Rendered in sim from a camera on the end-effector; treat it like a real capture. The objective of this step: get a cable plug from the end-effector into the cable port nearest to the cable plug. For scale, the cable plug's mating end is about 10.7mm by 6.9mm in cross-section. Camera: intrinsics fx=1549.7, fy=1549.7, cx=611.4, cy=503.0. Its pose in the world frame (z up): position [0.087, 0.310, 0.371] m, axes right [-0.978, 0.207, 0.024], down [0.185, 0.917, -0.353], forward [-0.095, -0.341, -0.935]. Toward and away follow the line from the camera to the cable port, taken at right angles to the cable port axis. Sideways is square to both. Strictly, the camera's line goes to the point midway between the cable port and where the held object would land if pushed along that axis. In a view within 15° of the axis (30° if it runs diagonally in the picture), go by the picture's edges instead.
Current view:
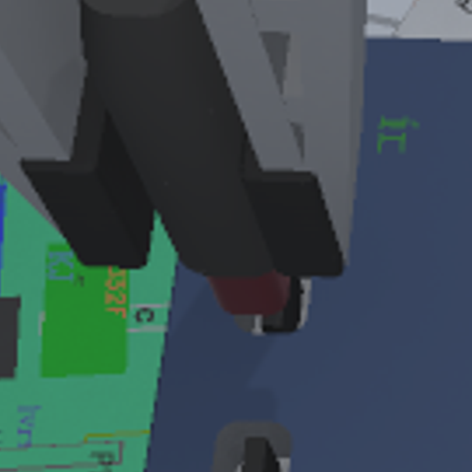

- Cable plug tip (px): (256, 267)
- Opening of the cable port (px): (274, 283)
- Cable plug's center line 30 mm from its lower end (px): (185, 82)
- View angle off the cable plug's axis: 31 degrees
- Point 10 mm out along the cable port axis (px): (254, 231)
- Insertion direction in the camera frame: [-0.02, 0.35, 0.94]
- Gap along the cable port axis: 2 mm
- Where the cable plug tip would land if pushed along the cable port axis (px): (260, 278)
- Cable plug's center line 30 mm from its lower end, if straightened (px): (185, 82)

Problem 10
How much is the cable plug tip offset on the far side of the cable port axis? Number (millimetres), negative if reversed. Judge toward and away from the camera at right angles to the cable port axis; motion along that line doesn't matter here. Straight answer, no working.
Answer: 1

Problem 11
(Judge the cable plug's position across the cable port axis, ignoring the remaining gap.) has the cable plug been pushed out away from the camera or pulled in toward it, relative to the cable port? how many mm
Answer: pushed out away from the camera, 1 mm

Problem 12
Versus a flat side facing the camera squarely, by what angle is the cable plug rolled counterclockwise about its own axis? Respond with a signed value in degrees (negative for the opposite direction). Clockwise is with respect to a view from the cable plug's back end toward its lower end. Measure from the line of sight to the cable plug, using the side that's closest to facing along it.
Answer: -25

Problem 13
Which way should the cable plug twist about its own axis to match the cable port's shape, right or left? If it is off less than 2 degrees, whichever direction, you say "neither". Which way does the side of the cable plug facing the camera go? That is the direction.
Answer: neither

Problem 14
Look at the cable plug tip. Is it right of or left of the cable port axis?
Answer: Left

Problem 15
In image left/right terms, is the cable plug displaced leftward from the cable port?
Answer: Yes

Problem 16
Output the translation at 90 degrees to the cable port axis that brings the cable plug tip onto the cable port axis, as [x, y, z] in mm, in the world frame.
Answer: [-1.2, 0.8, 0.0]

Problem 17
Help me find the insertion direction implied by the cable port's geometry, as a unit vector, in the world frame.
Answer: [0.00, 0.00, -1.00]

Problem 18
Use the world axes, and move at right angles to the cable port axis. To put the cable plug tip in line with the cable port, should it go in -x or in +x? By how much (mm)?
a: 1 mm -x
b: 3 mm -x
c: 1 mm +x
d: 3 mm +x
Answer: a

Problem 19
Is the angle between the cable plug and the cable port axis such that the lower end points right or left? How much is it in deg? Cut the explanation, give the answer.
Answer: 0 degrees

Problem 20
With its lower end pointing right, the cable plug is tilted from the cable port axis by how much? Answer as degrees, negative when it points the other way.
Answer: 0
